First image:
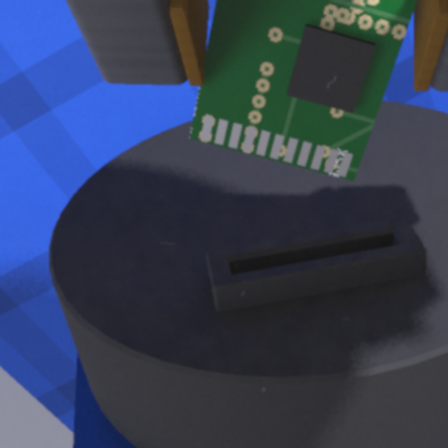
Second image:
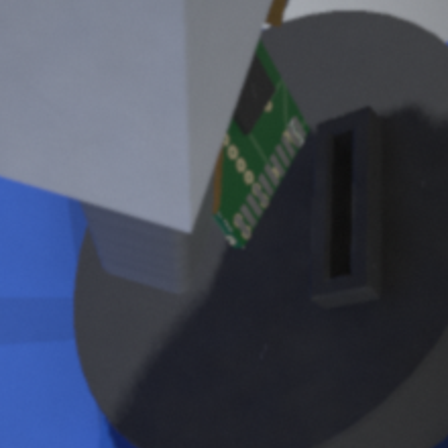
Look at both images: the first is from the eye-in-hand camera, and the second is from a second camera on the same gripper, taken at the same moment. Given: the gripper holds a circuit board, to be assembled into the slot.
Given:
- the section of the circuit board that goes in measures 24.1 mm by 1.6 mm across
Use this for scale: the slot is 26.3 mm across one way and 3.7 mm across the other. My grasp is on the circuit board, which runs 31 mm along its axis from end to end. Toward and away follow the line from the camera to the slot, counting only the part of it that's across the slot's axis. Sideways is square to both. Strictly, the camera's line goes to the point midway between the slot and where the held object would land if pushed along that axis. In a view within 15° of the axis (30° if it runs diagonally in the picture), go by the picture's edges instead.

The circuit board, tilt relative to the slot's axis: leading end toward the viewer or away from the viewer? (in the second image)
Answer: Toward

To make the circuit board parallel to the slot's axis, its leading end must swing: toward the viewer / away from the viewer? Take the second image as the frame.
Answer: Away

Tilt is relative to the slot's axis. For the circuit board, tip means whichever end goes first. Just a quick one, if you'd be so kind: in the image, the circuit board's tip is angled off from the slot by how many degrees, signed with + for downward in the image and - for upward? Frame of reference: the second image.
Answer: +13.0°

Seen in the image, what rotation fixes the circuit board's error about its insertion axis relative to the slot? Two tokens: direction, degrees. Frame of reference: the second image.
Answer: anticlockwise 12.9

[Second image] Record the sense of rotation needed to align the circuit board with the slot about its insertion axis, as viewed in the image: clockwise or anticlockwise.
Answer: anticlockwise

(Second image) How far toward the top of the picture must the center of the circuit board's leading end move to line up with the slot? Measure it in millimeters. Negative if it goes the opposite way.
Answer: 5.3

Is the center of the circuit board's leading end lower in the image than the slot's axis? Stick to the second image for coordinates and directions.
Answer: Yes

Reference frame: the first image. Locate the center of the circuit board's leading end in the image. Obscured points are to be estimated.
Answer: x=272, y=158

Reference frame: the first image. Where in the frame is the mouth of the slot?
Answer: x=314, y=250

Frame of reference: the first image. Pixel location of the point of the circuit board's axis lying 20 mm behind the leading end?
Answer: x=311, y=17

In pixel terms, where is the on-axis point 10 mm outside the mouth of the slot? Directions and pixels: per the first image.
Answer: x=309, y=193

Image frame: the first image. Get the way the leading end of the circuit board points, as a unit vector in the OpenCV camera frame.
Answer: [-0.26, 0.77, 0.58]

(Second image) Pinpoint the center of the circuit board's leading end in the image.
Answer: x=274, y=187

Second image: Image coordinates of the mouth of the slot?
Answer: x=339, y=199

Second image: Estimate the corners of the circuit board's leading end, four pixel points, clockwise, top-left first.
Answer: x=301, y=131, x=310, y=130, x=243, y=248, x=234, y=248

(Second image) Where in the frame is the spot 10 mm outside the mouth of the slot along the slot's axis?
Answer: x=310, y=170

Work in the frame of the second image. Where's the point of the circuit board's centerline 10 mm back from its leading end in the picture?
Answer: x=240, y=134

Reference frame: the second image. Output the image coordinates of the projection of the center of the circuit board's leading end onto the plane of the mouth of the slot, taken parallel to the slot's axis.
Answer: x=321, y=229

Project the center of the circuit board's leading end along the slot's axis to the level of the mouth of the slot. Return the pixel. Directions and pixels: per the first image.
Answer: x=281, y=243

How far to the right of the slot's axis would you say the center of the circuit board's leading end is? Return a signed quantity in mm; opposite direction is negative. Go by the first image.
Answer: -4.9
